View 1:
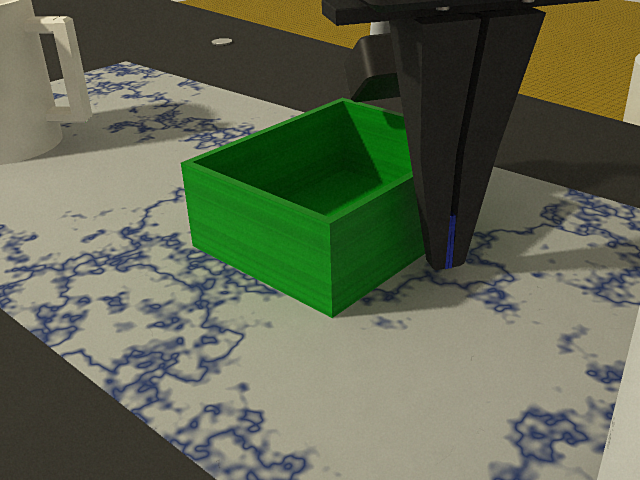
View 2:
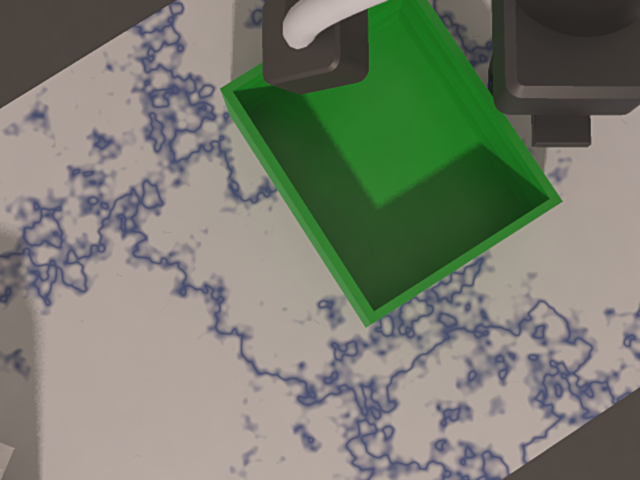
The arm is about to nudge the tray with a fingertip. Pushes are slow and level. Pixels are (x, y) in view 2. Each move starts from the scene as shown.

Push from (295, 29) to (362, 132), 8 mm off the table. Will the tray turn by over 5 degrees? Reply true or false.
false

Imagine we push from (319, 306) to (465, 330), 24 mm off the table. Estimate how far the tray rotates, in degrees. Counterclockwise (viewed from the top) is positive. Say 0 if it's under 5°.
26

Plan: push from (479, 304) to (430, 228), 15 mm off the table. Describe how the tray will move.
It slides along with almost no turn.
